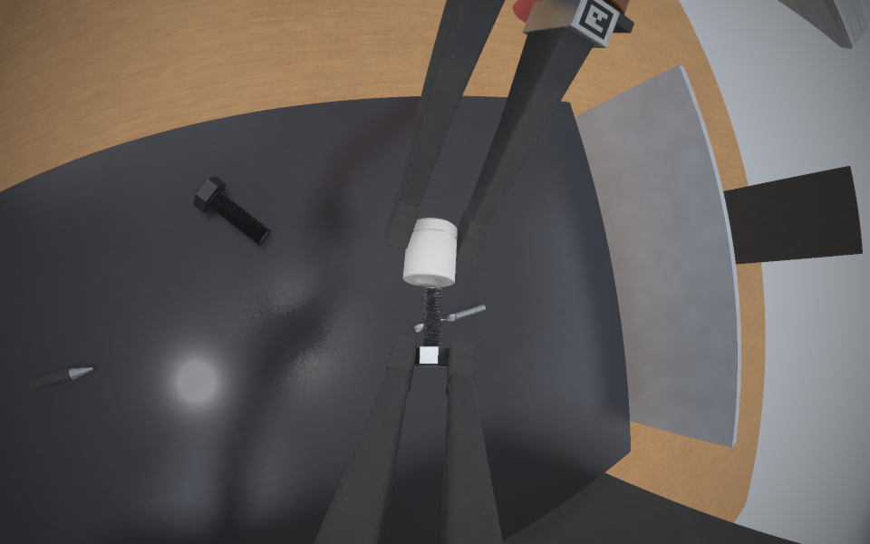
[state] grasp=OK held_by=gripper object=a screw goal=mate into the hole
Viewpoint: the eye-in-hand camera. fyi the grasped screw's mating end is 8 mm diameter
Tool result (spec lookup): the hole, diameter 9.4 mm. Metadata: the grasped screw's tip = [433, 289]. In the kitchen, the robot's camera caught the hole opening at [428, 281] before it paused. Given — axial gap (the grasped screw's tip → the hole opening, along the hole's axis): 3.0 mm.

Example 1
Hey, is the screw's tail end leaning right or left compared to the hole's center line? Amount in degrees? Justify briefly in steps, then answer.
Tip at [433, 289]
30 mm back along its center line: [431, 359]
If it were straight, that would be at [428, 359]
The difference has a component of 3.6 px right
At about 2.45 px/mm, that's 3.6 / 2.45 = 1.5 mm
Its tail end leans asin(1.5 / 30) = 3° that way, so its tip points left
Final answer: Right, 3°

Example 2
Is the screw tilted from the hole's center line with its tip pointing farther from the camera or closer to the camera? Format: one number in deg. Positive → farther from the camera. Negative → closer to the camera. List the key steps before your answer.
If it were straight, the screw would be seen about 77° from end-on
It's seen about 75° from end-on
Its tail end leans 77 - 75 = 2° closer to the camera, so its tip points farther from the camera
Final answer: 2

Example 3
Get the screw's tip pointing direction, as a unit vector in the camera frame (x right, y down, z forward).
[0.02, -0.95, 0.31]

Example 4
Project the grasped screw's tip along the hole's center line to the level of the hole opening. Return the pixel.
[433, 282]

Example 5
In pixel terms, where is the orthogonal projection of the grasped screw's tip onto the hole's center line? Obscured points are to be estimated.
[428, 288]
